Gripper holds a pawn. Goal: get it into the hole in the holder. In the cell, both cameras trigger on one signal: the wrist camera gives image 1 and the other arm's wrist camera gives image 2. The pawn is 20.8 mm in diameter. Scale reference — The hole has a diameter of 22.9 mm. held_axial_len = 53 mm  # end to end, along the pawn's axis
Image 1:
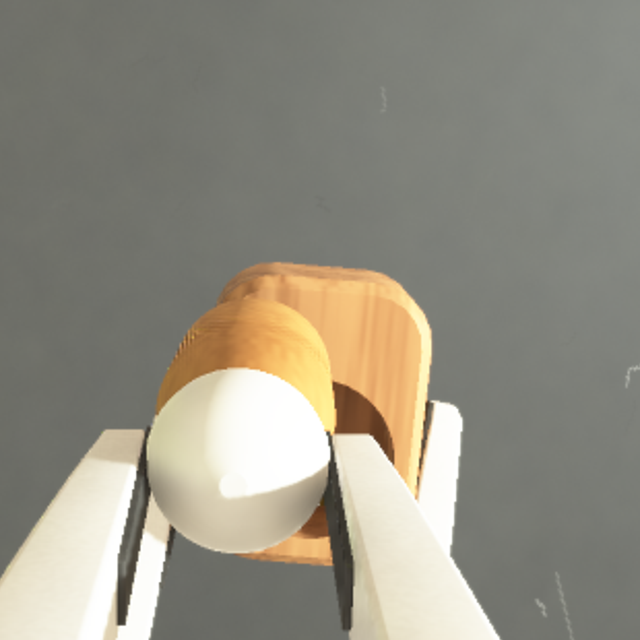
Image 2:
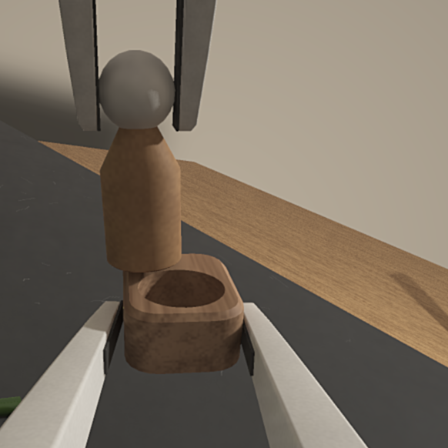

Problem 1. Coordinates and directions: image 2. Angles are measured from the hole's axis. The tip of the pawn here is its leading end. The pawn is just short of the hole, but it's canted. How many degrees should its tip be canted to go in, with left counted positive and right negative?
+2°

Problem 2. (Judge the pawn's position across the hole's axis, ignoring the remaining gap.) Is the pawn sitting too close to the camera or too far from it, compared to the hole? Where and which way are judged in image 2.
Too far

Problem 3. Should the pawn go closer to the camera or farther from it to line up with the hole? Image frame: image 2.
Closer

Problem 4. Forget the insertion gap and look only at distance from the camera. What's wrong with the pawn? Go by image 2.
Too far from the camera.

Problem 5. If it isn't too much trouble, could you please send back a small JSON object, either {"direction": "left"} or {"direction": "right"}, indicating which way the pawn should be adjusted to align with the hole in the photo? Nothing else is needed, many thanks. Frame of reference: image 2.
{"direction": "right"}

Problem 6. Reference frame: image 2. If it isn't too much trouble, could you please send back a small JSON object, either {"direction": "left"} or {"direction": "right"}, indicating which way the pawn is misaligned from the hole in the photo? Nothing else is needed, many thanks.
{"direction": "left"}
